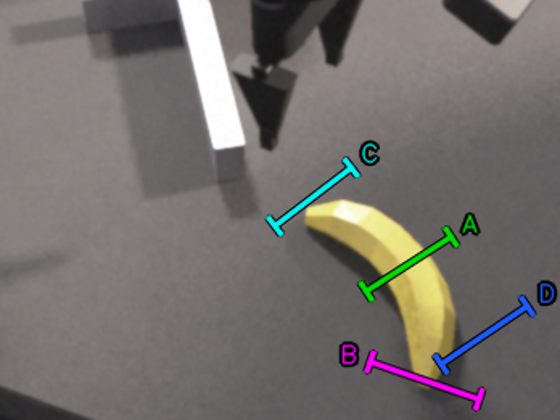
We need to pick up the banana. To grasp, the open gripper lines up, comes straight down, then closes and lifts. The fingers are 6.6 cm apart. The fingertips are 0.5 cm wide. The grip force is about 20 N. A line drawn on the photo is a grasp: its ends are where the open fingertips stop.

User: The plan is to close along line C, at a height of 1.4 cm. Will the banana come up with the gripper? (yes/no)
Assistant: no
